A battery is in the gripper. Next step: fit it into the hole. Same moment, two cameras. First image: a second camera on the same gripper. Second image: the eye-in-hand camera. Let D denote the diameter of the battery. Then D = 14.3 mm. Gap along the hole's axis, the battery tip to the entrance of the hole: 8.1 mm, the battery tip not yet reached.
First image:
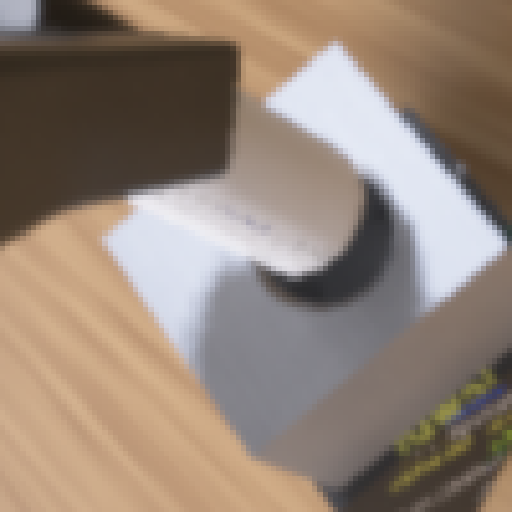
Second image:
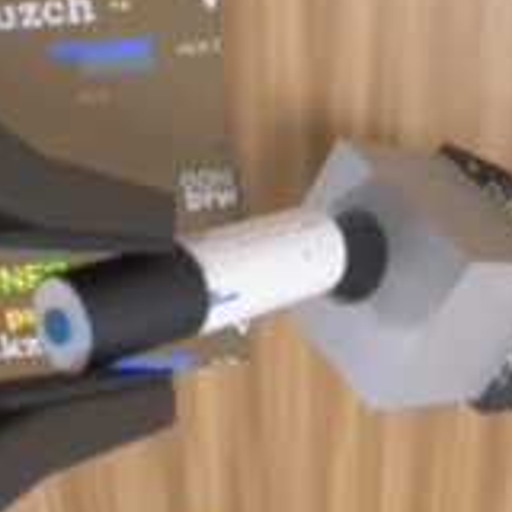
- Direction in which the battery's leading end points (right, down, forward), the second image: [0.71, -0.22, 0.66]

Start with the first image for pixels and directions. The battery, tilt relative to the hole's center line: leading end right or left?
Right

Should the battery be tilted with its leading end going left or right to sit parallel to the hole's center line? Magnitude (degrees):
14° left
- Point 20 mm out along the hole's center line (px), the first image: (259, 180)
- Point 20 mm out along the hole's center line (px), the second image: (263, 249)
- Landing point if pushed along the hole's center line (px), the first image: (329, 227)
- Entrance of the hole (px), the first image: (322, 231)
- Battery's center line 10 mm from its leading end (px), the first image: (252, 179)
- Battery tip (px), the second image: (312, 248)
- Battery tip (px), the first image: (306, 207)
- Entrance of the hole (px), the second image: (348, 254)
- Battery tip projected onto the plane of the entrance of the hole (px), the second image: (345, 250)
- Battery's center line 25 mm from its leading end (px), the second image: (201, 282)

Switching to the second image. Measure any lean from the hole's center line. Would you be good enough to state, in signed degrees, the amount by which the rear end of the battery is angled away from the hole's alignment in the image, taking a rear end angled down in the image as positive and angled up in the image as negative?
+14°

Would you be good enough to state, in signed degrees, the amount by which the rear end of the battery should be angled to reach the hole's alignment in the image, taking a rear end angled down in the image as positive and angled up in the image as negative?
-14°
